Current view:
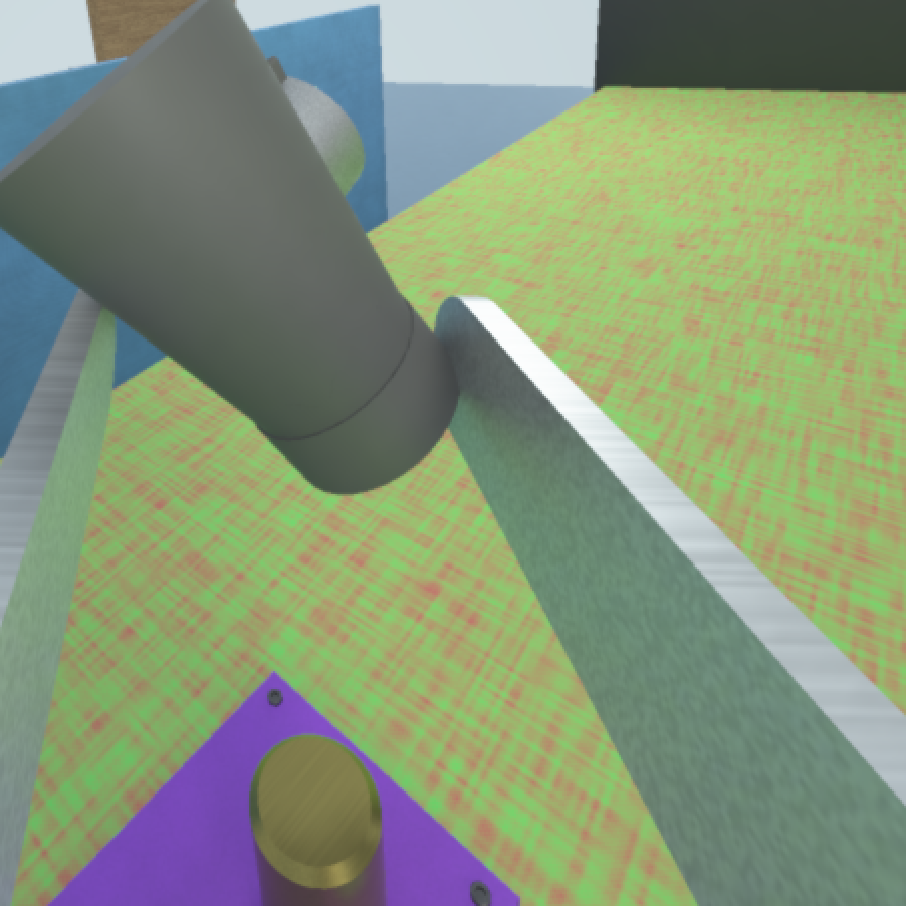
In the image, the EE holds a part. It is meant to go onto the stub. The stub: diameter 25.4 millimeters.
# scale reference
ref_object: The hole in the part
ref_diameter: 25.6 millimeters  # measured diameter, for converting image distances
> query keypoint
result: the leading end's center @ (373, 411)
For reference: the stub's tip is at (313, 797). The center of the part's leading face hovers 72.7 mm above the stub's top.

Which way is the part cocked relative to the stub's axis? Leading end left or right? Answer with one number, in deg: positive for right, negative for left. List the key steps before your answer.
Leading end at (373, 411)
50 mm back along its center line: (200, 212)
If it were straight, that would be at (360, 147)
The difference has a component of 164.2 px left
At about 6.17 px/mm, that's 164.2 / 6.17 = 26.6 mm
Its rear end leans asin(26.6 / 50) = 32° that way, so its leading end points right
So: 32
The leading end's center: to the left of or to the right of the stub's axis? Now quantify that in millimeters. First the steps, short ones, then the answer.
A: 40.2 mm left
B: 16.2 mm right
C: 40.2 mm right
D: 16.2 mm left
Leading end at (373, 411), stub at (313, 797)
Gap along the axis ≈ 72.7 mm
Pushed straight on, it lands at (387, 696)
Its miss has a component of 81.5 px right
Scale that way ≈ 5.02 px/mm
Offset = 81.5 / 5.02 = 16.2 mm
So: B
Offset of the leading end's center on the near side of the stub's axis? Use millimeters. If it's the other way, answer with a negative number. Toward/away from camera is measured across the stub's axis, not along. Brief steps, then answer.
Leading end at (373, 411), stub at (313, 797)
Gap along the axis ≈ 72.7 mm
Pushed straight on, it lands at (387, 696)
Its miss has a component of 105.8 px to the far side
Scale that way ≈ 5.31 px/mm
Offset = 105.8 / 5.31 = 19.9 mm
So: -19.9
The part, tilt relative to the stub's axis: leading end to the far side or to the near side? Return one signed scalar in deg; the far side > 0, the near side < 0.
6
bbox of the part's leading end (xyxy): [296, 339, 461, 495]
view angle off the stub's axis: 30°
